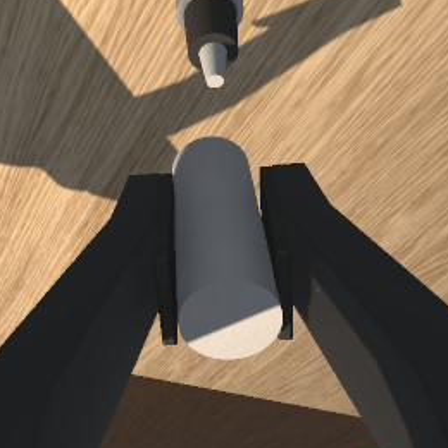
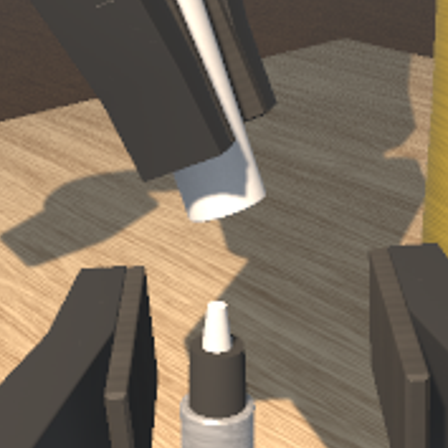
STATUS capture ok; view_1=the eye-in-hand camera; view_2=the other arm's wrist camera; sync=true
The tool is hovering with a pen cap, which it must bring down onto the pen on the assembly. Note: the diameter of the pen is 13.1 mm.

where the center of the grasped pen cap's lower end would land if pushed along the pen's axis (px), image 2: (227, 312)
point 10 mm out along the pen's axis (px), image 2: (216, 262)
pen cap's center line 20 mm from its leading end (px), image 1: (217, 221)
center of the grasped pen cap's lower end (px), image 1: (210, 170)
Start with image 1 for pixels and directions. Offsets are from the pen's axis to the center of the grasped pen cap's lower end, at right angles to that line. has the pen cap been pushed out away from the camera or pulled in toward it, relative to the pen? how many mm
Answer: pushed out away from the camera, 3 mm
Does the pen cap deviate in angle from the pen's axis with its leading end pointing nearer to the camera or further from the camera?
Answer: further
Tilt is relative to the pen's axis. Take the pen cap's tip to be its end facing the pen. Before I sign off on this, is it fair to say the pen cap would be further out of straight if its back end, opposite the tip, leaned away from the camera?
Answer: No
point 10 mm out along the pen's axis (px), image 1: (217, 112)
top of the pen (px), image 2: (216, 305)
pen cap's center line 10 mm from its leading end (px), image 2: (211, 159)
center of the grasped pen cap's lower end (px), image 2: (227, 207)
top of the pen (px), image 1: (215, 81)
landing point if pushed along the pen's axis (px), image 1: (205, 92)
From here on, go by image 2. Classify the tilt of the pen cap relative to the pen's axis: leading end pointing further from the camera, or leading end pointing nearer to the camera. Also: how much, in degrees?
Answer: nearer, 9°
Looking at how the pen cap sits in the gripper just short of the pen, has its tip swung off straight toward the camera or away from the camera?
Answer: Its tip has swung 9° toward the camera.
